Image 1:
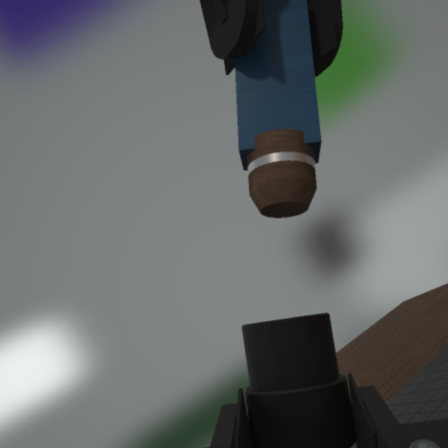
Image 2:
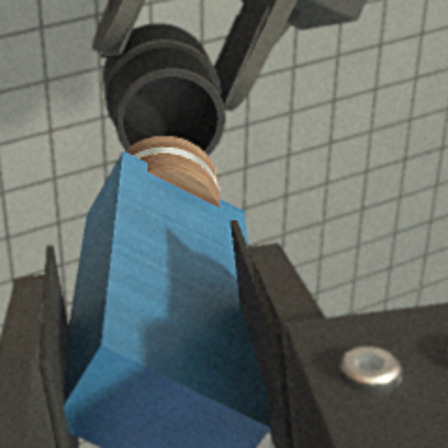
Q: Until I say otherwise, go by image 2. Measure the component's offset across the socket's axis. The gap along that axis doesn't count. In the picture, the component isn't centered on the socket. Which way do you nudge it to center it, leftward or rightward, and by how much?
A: Rightward, 3.2 mm

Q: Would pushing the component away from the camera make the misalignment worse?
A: No

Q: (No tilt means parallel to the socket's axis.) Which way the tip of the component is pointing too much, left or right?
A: It points too much to the right.

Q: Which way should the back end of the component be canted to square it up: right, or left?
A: It should be canted right.
